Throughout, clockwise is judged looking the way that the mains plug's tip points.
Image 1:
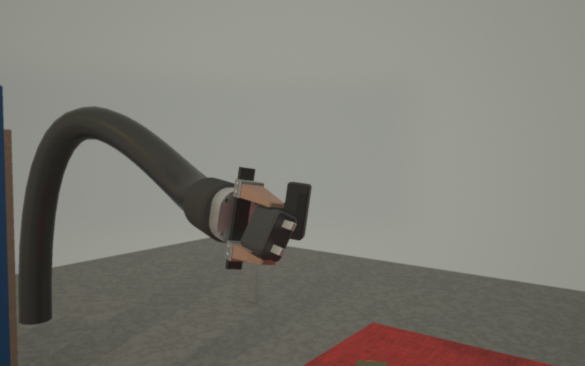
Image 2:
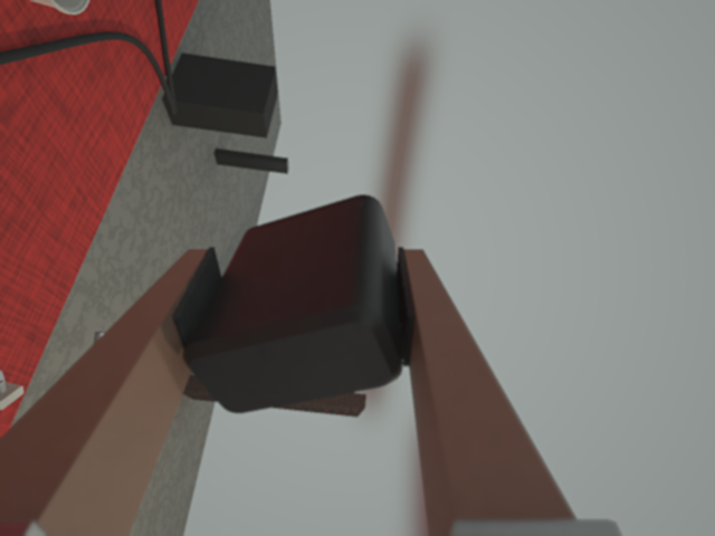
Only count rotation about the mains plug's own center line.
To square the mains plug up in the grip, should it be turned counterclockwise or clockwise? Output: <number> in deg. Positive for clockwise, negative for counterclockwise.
19.4
